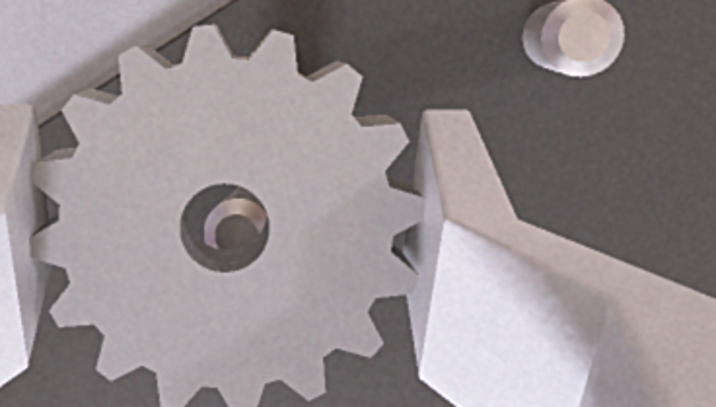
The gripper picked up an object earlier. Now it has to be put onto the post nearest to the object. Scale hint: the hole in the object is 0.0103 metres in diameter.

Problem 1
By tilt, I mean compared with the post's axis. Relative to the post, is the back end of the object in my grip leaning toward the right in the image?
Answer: Yes
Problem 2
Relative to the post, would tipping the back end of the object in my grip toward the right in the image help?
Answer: No
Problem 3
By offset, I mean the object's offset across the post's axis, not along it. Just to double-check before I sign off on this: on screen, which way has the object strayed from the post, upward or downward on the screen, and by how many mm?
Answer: Upward, 4.4 mm
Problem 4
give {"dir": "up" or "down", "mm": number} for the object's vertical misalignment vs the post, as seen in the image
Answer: {"dir": "up", "mm": 4.4}
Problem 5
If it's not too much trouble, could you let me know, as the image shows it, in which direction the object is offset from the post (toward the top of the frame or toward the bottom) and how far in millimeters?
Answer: Toward the top of the frame, 4.4 mm
